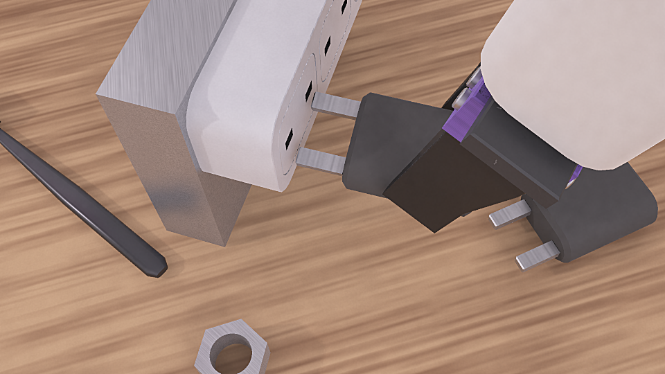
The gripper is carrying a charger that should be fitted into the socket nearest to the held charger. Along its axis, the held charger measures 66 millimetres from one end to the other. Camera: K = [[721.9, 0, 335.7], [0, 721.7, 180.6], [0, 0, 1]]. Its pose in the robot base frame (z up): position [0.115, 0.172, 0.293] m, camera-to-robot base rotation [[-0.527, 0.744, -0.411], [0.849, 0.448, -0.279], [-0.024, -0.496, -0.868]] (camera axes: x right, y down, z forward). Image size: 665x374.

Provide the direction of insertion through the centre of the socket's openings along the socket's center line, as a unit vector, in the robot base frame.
[0.25, -0.97, 0.00]
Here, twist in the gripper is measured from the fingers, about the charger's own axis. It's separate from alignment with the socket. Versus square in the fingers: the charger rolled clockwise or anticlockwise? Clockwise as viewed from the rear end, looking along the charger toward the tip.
anticlockwise
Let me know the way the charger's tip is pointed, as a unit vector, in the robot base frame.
[0.29, -0.96, 0.04]
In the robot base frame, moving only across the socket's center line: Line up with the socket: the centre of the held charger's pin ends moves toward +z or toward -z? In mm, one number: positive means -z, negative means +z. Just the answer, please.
-6.5
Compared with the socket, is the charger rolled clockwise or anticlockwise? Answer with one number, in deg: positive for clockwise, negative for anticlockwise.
-17
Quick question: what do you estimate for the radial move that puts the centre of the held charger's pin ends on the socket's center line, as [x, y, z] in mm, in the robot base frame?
[-0.8, -0.2, 6.5]
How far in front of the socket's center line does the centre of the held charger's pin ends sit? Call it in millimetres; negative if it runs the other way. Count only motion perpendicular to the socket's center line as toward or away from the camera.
-5.1
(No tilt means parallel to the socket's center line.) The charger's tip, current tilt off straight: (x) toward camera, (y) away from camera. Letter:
x
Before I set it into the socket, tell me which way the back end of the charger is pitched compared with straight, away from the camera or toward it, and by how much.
Away from the camera by 3°
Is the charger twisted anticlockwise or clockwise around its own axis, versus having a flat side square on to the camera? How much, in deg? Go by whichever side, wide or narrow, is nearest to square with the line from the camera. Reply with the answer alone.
15° clockwise
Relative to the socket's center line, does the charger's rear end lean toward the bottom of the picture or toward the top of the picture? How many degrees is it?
1° up
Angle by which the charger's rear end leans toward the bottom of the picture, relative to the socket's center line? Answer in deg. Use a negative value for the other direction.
-1
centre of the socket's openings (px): [299, 114]
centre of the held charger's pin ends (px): [305, 128]
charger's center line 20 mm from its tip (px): [357, 140]
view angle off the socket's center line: 76°
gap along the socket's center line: 2.2 mm
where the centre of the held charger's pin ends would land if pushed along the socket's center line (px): [299, 126]
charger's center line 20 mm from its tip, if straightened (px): [356, 141]
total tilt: 3°
